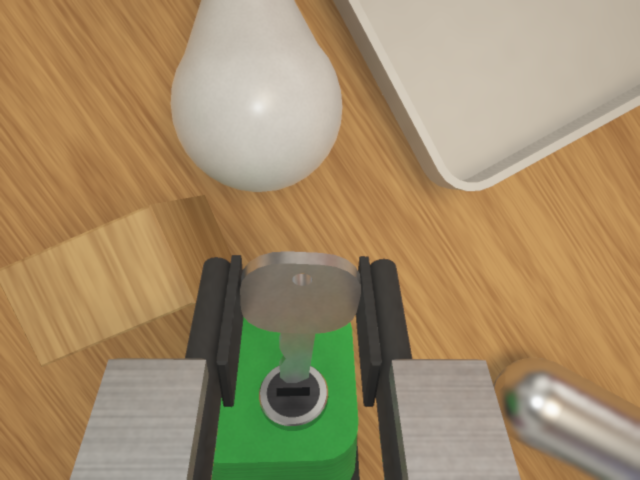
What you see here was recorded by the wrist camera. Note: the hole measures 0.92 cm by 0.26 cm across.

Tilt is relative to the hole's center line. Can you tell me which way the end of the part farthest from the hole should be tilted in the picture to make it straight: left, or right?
Left
